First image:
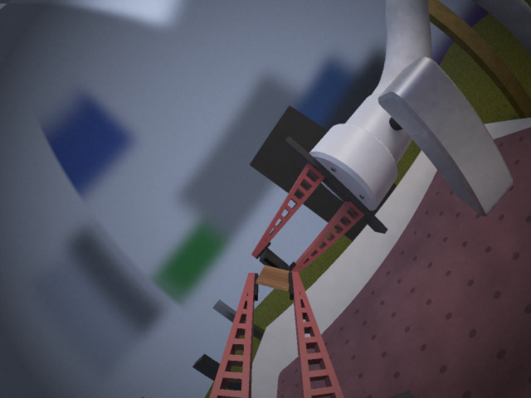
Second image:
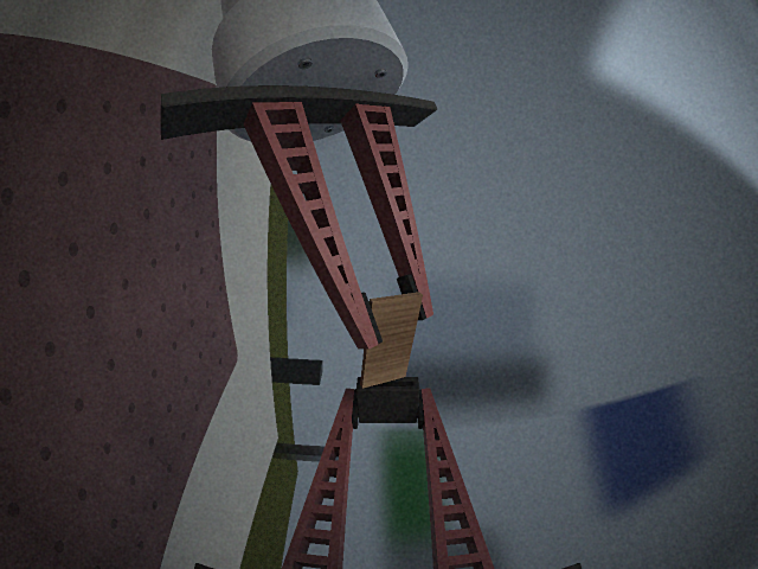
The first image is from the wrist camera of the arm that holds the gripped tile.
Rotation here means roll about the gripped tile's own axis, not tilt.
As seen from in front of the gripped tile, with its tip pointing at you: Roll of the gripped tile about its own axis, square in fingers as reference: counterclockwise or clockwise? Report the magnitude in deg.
counterclockwise, 15°
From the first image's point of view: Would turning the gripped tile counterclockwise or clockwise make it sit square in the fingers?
counterclockwise
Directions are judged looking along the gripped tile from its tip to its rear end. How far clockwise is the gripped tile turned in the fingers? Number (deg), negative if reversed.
-15
